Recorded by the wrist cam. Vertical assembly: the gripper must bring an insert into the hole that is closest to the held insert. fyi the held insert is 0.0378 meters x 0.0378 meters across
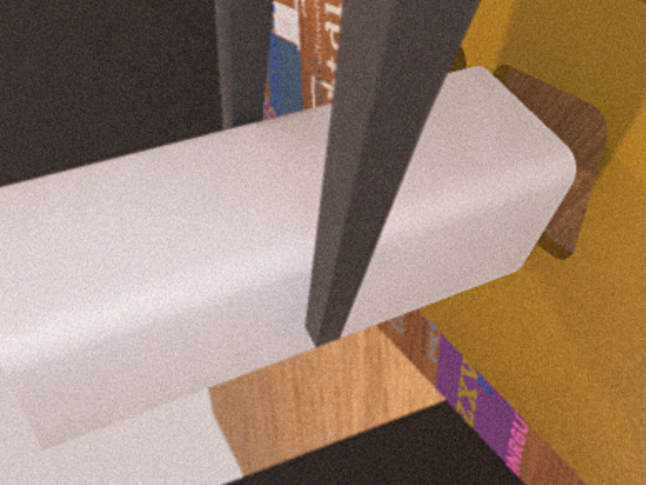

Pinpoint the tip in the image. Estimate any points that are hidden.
[493, 173]
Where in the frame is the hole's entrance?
[531, 162]
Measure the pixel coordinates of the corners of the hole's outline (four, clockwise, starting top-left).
[493, 58], [613, 114], [569, 268], [471, 196]
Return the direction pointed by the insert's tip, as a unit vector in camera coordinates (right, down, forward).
[0.90, -0.32, 0.30]
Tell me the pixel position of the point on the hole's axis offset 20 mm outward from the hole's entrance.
[460, 182]
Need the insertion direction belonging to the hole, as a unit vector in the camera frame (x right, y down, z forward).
[0.92, -0.29, 0.25]
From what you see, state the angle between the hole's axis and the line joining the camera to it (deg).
51°
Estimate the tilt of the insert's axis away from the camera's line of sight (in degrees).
51°
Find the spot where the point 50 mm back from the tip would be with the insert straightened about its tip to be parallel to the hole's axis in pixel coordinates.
[300, 228]
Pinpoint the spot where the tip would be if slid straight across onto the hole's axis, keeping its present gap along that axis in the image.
[493, 173]
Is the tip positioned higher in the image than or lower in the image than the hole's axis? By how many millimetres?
0 mm
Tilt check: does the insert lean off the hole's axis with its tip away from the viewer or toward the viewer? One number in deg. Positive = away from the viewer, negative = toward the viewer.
3
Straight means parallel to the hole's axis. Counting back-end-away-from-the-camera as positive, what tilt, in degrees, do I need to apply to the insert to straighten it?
3 degrees
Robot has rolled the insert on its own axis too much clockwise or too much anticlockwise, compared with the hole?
clockwise
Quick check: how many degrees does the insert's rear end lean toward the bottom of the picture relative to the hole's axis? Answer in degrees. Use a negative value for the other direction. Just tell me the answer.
1
